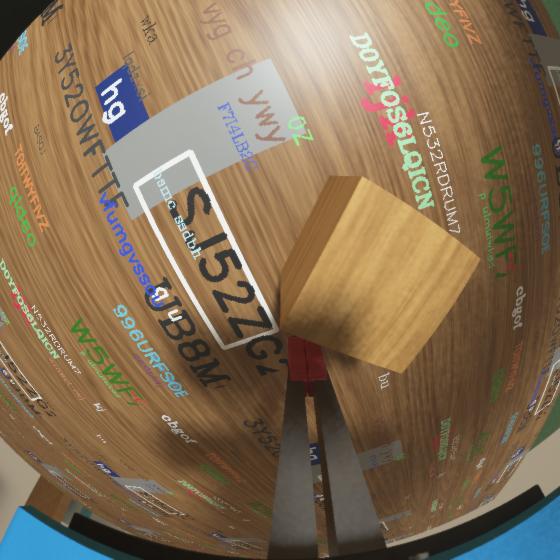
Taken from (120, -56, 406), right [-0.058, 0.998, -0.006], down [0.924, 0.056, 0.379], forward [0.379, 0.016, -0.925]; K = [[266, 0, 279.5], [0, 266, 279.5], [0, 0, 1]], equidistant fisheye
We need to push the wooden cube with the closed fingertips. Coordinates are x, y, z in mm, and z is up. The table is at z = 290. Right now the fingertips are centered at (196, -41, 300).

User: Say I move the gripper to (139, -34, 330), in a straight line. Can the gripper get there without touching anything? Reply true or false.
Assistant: false

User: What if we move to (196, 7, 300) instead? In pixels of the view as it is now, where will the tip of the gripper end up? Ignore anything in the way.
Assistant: (393, 345)

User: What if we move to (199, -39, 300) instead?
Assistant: (306, 349)
